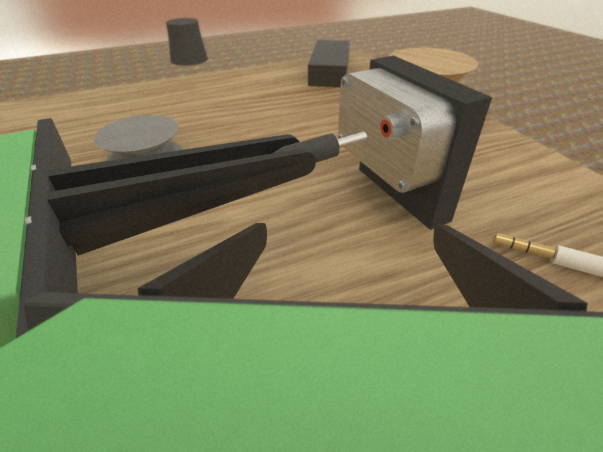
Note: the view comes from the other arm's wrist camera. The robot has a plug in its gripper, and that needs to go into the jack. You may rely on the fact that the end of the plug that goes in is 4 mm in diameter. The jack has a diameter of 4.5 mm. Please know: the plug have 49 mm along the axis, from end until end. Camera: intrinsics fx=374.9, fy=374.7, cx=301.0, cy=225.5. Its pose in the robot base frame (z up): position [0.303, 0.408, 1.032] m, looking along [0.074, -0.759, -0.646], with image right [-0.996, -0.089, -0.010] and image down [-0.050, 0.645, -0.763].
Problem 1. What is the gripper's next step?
Shift the plug 0.8 mm up in the image and 1.4 mm away from the camera. Then slide it straight in.
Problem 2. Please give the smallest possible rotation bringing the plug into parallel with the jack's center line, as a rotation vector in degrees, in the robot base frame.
[1, -1, -1]
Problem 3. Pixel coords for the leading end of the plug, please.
(365, 135)
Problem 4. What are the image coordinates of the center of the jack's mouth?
(385, 128)
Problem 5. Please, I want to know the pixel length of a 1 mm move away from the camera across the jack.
1.2
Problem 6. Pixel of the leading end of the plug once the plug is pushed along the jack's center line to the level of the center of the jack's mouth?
(387, 129)
